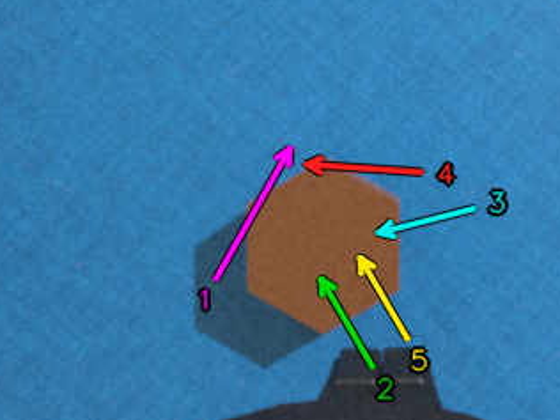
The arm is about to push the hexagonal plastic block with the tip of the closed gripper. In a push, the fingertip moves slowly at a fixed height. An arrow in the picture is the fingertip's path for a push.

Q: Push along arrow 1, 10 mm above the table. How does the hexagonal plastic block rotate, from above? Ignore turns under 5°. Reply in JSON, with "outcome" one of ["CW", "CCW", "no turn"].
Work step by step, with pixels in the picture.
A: The push goes from (216, 278) to (289, 148).
In the picture, it goes mostly up.
The center of mass is at (327, 242).
The push's line passes left of the center of mass.
Pushing up, left of the center of mass, turns it clockwise.
Answer: {"outcome": "CW"}
